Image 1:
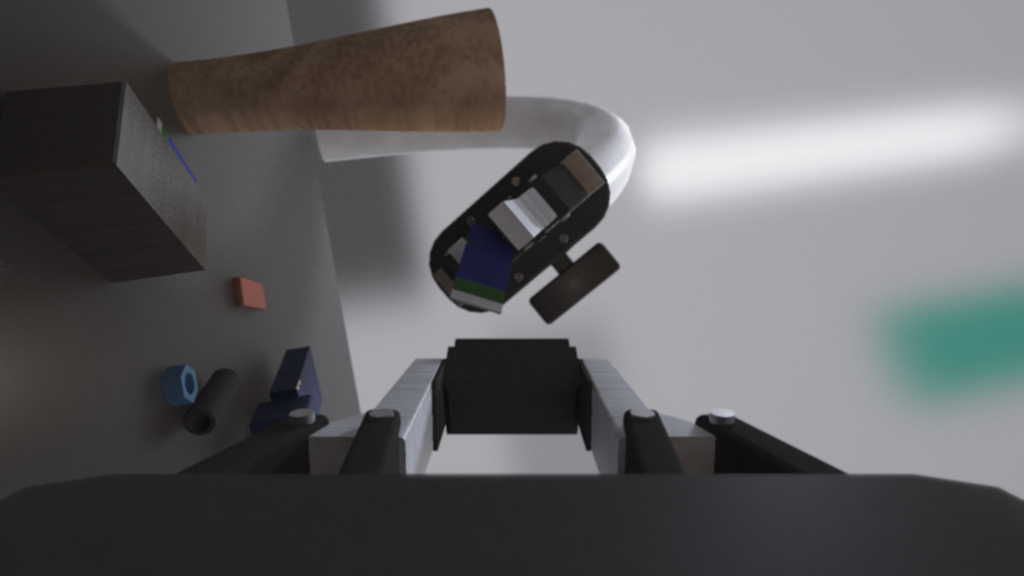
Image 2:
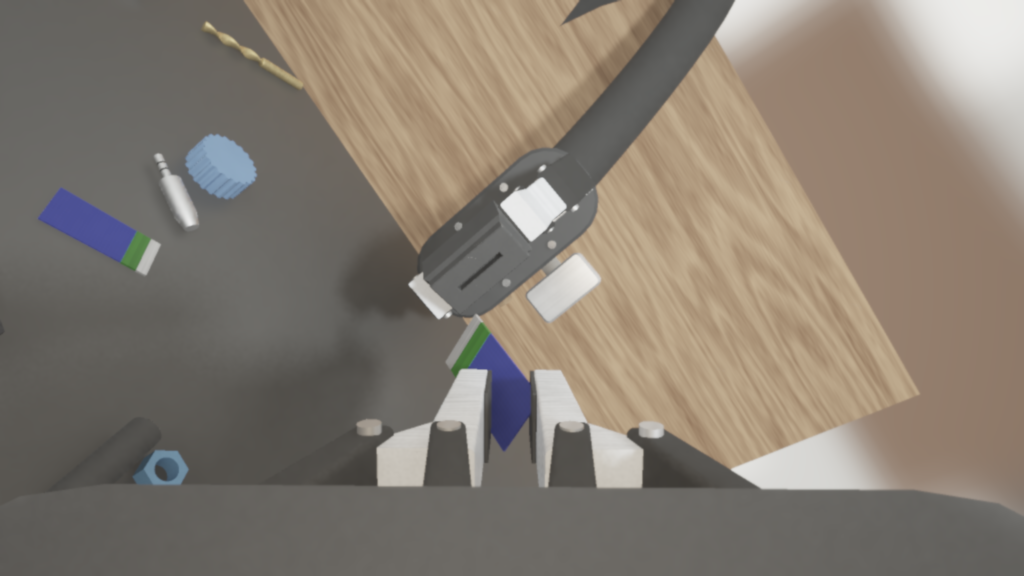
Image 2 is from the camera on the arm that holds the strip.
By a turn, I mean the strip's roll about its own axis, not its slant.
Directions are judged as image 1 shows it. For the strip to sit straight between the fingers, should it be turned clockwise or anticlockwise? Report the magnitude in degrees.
clockwise, 35.6 deg
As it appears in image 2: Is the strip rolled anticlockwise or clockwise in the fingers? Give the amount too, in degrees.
clockwise, 35.6 deg
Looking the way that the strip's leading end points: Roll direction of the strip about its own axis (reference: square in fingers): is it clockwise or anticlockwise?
clockwise
